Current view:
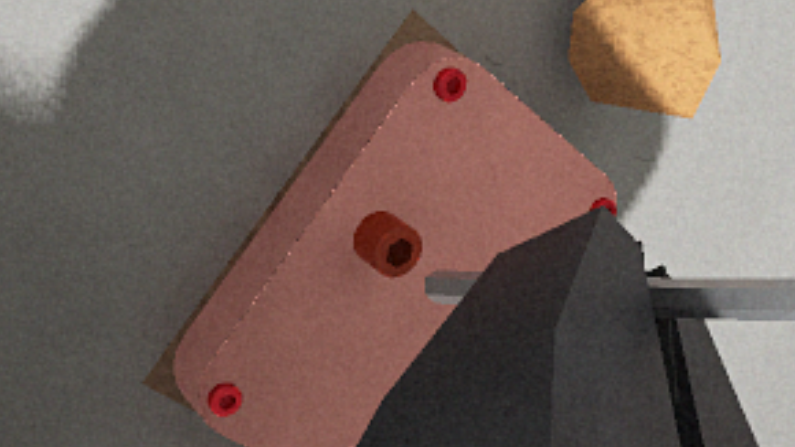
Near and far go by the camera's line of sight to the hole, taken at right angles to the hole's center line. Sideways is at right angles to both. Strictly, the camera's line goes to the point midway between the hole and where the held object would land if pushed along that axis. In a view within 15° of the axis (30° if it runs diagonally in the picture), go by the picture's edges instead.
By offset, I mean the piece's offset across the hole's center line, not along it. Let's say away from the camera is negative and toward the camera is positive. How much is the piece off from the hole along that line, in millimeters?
+3.1 mm
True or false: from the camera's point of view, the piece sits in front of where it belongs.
True
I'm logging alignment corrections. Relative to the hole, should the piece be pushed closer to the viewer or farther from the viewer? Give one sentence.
It should be pushed farther from the viewer.
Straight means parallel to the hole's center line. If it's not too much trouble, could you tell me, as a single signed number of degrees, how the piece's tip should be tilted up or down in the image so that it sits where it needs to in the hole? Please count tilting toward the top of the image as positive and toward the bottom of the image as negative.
+20°
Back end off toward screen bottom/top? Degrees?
Toward screen top, 20°
